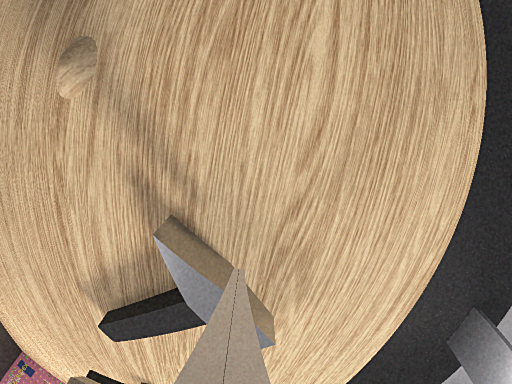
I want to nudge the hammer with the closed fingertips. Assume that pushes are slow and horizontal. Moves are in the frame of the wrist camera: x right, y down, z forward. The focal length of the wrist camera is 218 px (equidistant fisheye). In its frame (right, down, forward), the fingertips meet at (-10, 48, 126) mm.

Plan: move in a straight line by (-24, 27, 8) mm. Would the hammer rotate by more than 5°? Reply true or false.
true

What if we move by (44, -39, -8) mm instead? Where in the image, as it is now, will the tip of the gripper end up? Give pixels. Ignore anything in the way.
(317, 208)

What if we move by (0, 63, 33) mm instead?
(243, 325)

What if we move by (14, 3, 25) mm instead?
(260, 263)

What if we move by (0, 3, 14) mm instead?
(240, 269)

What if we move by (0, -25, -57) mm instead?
(225, 262)
